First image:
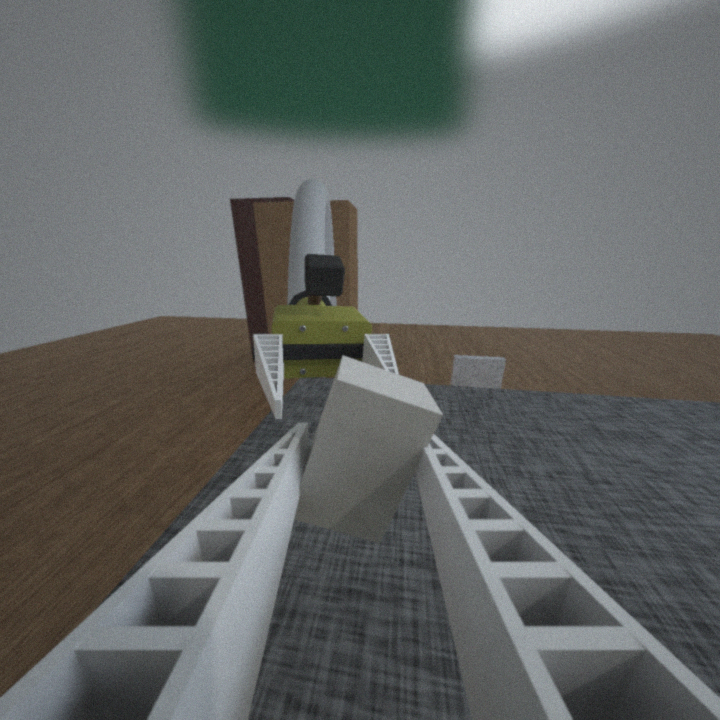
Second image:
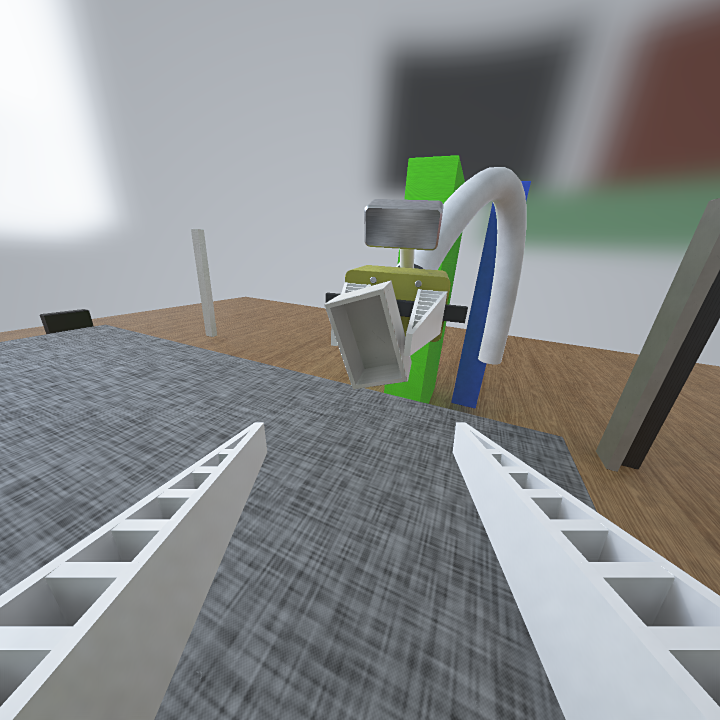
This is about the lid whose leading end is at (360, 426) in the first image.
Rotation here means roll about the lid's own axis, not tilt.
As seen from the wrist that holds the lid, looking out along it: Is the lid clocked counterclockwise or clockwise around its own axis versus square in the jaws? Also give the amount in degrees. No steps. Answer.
Clockwise, 20°
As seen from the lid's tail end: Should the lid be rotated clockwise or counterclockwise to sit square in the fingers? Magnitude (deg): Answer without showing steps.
Counterclockwise, 20°
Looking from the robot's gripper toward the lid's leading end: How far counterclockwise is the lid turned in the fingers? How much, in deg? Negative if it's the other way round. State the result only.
-20
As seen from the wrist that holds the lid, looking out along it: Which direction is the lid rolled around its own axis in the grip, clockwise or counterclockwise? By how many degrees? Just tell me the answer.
Clockwise, 20°
